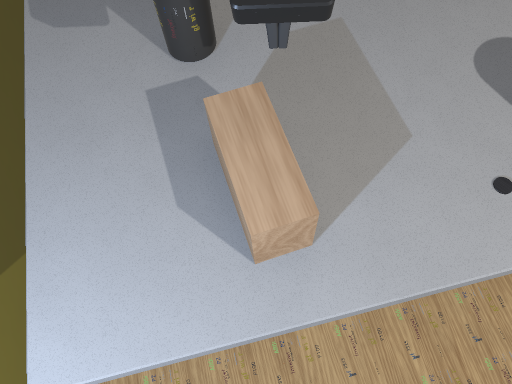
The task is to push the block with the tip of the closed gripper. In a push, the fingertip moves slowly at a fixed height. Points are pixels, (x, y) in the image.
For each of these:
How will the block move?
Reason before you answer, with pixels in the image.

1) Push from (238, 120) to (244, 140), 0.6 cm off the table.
Center of mass: (258, 173)
Looking along the push, its line passes 0.1 cm right of the center of mass.
That leaves almost no lever to turn it.
Answer: It slides along with almost no turn.
